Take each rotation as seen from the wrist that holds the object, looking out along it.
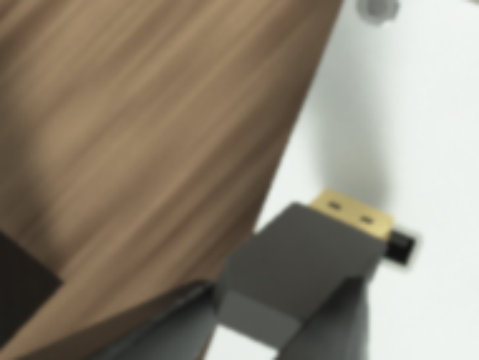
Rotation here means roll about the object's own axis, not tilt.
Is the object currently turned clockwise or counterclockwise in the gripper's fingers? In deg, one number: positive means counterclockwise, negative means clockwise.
-24
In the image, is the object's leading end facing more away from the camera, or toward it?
away
